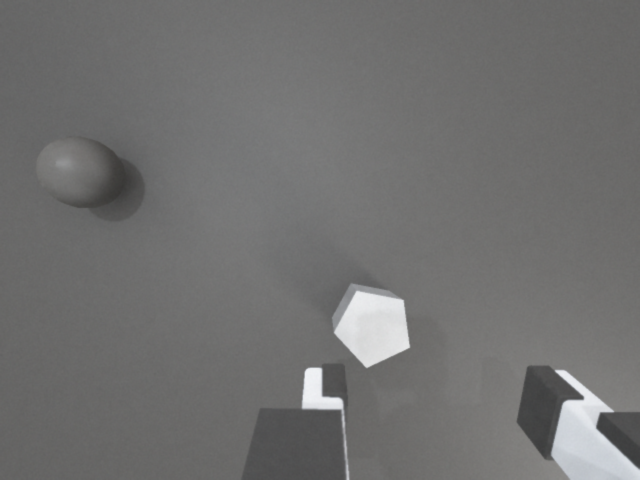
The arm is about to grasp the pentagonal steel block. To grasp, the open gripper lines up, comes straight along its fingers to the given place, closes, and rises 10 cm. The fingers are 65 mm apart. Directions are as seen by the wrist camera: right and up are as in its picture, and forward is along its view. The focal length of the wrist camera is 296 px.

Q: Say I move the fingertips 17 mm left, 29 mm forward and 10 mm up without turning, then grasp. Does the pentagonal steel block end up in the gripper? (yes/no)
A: no

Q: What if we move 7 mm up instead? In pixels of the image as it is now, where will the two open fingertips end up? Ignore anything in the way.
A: (344, 374) and (520, 376)

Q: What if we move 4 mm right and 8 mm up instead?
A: (355, 370) and (531, 371)
